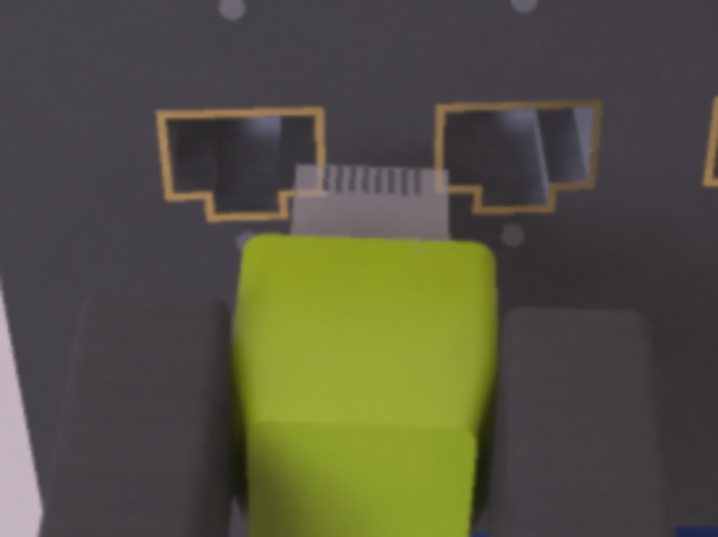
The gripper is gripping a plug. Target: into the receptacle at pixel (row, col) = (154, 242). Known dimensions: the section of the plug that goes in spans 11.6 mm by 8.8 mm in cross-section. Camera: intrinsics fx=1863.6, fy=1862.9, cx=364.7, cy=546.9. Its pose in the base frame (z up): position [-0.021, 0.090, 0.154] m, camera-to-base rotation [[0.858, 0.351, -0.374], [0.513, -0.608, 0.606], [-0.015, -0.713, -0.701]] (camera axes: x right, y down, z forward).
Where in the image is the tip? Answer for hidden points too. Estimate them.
(371, 201)

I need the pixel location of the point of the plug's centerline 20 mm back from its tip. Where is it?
(365, 359)

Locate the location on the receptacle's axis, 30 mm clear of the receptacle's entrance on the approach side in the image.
(233, 386)

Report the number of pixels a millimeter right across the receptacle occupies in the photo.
12.1

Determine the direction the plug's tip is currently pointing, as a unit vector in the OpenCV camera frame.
[0.02, -0.69, 0.72]

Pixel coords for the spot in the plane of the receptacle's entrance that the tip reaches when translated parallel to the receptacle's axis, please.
(367, 133)

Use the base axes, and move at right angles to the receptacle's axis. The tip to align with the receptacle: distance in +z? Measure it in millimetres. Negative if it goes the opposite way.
-1.7

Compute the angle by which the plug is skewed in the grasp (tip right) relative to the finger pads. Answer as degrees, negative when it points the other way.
0.1

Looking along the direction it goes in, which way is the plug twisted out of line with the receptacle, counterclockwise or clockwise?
It's twisted 2.5° clockwise out of line.

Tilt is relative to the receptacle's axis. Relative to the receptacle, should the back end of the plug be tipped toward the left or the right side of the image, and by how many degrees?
Toward the right side, 2.8 degrees

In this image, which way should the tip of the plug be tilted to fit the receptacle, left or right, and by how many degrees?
Left, 2.8 degrees

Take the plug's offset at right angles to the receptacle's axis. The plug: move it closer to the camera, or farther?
Farther

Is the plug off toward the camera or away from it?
toward

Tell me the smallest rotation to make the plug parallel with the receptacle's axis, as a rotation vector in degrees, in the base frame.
[1, 1, 3]

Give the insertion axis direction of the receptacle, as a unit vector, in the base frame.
[-0.53, 0.85, 0.00]

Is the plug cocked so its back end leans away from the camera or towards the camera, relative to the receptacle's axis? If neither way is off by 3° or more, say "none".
none

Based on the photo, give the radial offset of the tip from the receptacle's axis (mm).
10.5 mm
